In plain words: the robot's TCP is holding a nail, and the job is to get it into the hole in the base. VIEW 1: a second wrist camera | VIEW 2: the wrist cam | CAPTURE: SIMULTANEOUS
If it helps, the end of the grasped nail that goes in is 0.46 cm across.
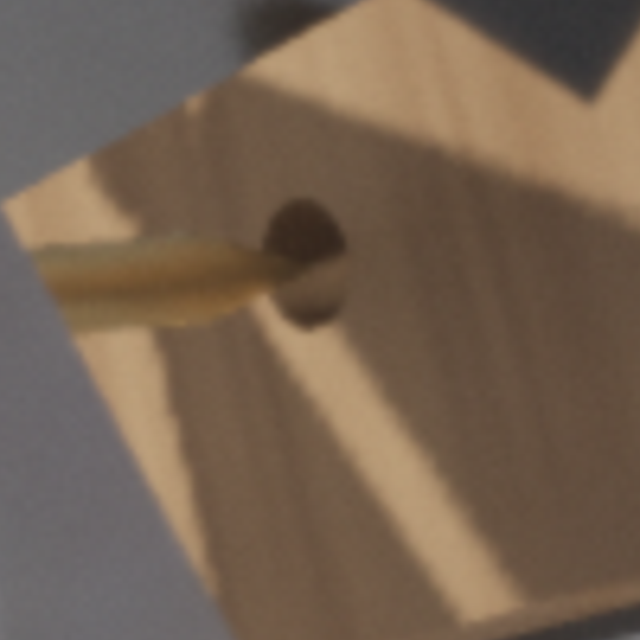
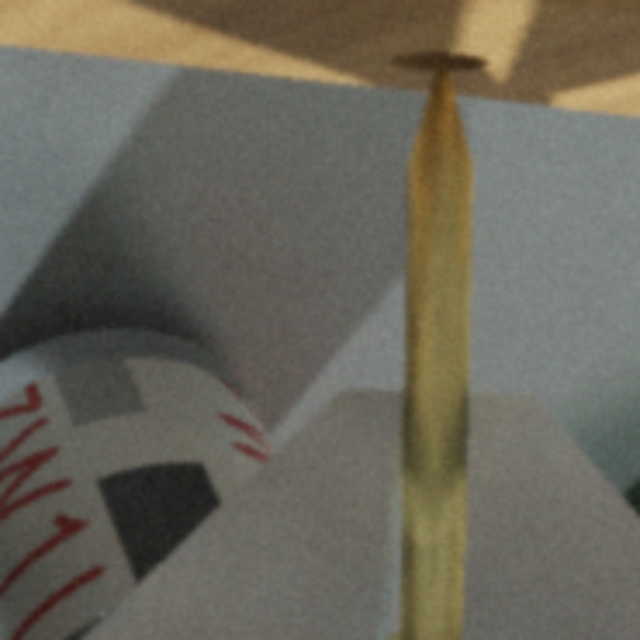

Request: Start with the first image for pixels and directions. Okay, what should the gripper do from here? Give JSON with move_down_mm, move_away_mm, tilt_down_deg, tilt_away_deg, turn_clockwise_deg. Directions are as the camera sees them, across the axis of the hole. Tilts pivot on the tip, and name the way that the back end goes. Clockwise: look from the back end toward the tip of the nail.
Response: {"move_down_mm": -0.2, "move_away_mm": 0.0, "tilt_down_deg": 0, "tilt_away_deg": 0, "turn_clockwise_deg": 0}
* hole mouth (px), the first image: (304, 264)
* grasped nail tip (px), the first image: (302, 269)
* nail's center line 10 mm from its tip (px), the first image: (154, 282)
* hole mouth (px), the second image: (439, 62)
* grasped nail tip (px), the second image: (442, 64)
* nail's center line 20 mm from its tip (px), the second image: (437, 352)
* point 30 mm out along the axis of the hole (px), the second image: (432, 492)
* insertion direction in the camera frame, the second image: [0.02, -1.00, -0.05]
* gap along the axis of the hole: 0.000 m
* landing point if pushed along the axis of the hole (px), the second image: (442, 61)
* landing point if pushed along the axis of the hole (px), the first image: (304, 269)

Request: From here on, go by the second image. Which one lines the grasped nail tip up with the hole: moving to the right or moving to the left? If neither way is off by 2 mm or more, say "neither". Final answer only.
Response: neither

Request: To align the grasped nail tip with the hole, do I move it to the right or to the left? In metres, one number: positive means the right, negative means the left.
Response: 0.000
